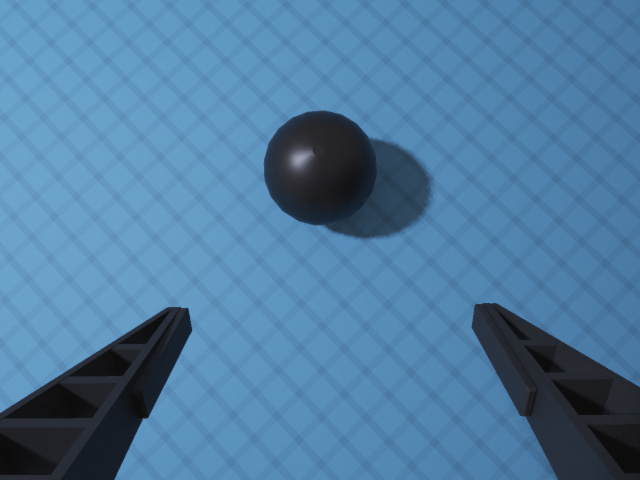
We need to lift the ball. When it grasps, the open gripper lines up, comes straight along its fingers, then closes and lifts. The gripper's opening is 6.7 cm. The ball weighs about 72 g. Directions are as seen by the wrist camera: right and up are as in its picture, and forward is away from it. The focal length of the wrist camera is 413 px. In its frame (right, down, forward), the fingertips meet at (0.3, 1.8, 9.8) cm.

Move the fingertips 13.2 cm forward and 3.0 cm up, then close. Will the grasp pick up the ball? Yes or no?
No

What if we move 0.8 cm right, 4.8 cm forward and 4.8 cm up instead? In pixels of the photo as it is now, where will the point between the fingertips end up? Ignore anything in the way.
(348, 156)

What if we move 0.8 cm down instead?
(330, 350)
